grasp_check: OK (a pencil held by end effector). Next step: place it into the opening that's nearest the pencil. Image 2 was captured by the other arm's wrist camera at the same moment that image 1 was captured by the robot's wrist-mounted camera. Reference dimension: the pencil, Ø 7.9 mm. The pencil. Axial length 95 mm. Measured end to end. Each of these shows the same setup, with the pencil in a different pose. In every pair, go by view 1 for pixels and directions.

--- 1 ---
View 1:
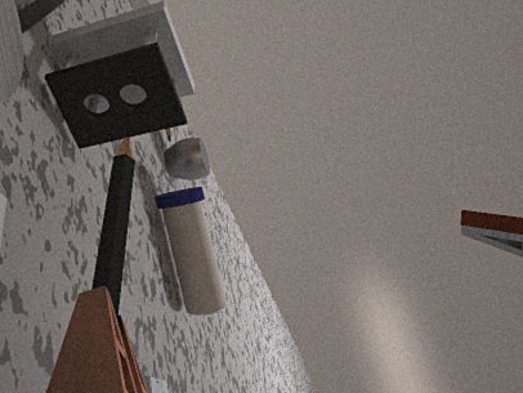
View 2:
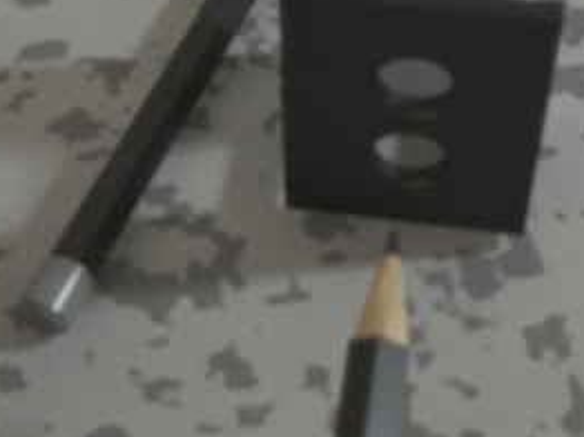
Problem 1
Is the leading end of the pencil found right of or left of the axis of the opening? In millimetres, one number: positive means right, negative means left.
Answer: 0

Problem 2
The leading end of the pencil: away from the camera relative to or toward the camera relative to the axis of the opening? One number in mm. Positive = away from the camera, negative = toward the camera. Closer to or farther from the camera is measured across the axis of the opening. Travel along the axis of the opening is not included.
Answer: 0

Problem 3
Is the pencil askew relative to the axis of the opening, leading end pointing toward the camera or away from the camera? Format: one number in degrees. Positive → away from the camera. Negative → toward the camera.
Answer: 0
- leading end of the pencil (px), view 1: (127,132)
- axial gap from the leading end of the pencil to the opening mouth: 23 mm

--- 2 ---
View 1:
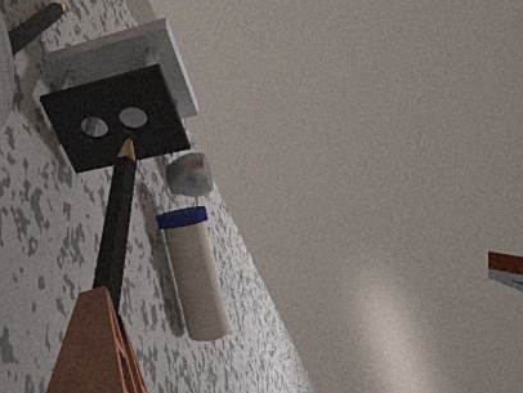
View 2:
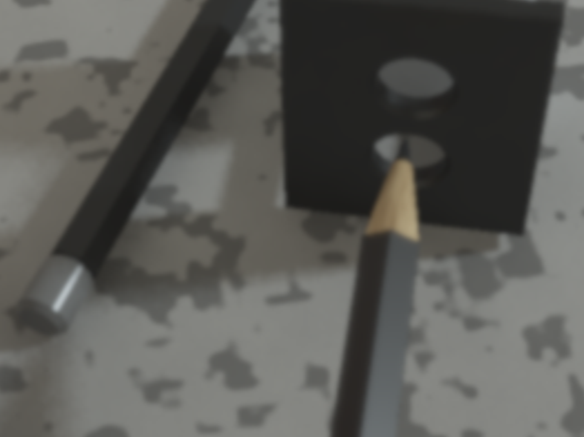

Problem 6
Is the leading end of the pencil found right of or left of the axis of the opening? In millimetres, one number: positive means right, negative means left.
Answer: 0

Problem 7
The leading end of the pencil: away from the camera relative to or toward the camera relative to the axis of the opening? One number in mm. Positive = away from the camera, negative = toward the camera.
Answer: 0

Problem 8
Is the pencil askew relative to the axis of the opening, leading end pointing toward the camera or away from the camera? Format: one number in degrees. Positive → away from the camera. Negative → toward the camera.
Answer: 0
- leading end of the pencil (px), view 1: (129,134)
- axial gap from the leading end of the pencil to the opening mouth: 8 mm
